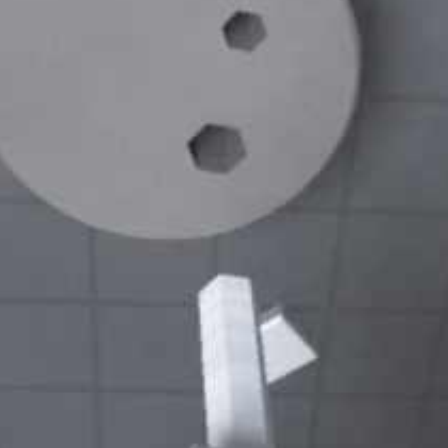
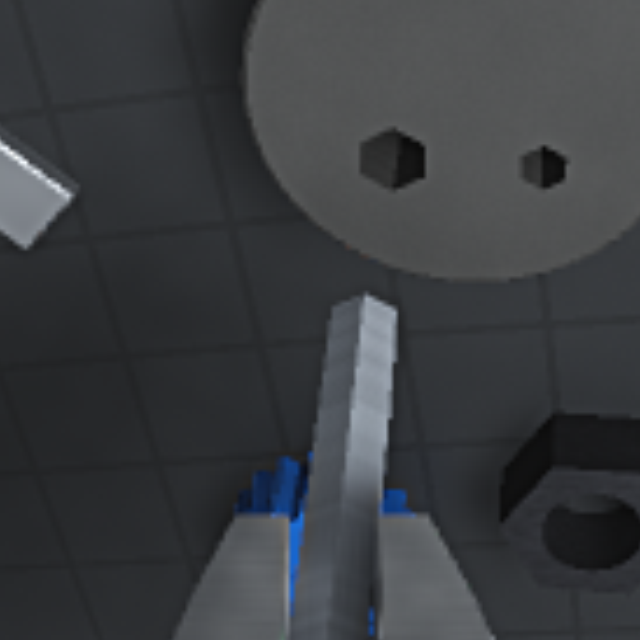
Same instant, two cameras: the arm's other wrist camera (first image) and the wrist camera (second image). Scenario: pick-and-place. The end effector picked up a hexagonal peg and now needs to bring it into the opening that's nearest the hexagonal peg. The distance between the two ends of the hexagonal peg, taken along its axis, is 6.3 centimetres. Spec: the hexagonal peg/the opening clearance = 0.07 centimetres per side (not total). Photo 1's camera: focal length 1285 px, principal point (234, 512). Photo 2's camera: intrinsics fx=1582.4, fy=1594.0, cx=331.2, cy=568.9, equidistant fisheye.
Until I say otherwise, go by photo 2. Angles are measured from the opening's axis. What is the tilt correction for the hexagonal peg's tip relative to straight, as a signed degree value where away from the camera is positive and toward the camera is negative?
+2°
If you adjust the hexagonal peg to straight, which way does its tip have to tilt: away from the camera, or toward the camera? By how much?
Away from the camera, 2 degrees
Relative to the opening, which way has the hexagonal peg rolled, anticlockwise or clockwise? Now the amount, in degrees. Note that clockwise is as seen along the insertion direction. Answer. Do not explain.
1 degree clockwise
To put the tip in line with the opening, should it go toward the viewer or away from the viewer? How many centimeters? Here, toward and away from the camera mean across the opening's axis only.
0.14 cm toward
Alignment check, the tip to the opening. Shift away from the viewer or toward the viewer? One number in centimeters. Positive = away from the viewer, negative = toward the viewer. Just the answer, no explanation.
-0.14
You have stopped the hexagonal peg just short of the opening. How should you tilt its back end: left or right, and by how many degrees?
Left, 2°
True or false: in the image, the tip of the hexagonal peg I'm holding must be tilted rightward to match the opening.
True
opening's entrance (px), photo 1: (217, 149)
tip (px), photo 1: (228, 297)
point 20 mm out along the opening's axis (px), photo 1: (219, 216)
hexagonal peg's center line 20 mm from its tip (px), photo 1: (236, 382)
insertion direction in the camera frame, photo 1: [-0.02, -0.75, 0.66]
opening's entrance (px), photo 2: (392, 160)
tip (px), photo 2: (364, 323)
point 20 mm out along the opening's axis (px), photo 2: (381, 230)
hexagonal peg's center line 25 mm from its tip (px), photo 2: (350, 451)
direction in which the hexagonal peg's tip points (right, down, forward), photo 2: [0.08, -0.72, 0.69]
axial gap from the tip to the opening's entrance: 4.06 cm
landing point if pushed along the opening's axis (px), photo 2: (389, 167)
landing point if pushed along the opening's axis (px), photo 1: (224, 153)
